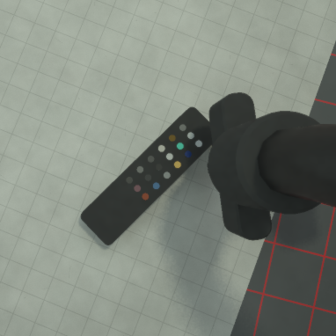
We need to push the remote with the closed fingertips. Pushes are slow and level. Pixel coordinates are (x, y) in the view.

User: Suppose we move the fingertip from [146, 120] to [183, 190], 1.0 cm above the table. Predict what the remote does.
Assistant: It slides, and turns clockwise by about 40° (seen from above).
